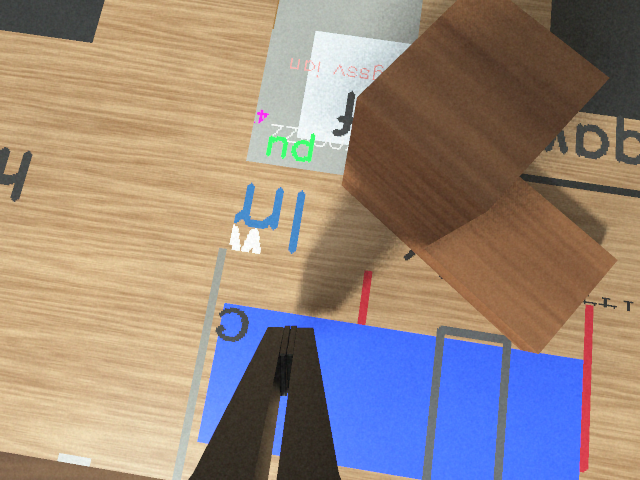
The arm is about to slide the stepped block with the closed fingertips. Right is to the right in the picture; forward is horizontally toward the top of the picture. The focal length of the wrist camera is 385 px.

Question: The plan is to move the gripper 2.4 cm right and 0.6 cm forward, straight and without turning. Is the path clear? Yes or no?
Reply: Yes

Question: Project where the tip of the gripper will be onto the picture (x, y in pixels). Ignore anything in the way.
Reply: (359, 325)
